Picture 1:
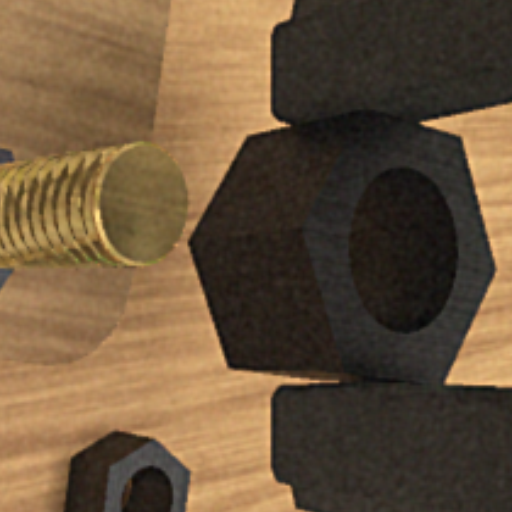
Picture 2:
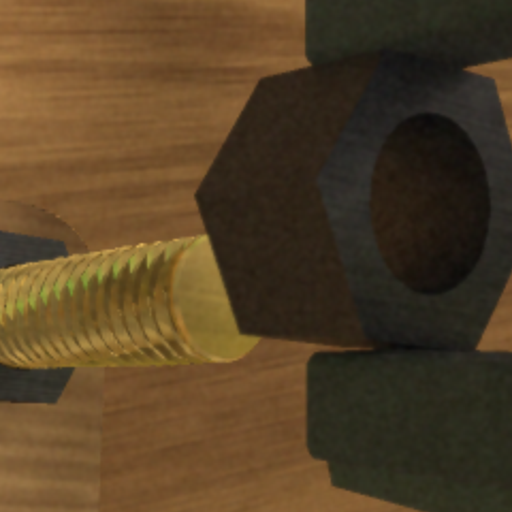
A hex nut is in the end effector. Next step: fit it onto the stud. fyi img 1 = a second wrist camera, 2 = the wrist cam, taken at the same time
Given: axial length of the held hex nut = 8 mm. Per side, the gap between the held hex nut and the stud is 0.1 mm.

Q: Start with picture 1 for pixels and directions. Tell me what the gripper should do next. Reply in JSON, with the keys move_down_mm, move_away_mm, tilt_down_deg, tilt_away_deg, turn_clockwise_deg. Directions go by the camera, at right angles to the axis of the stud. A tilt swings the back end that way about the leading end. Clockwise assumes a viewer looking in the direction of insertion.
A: {"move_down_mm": -4.7, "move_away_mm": -3.2, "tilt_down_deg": 4, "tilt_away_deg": 0, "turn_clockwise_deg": 0}
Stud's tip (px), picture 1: (144, 204)
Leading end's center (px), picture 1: (281, 261)
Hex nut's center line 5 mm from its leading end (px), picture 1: (350, 255)
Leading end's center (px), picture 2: (298, 216)
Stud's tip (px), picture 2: (225, 297)
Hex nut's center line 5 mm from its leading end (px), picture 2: (372, 209)
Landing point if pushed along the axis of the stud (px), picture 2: (185, 236)
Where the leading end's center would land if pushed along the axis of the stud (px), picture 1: (175, 263)
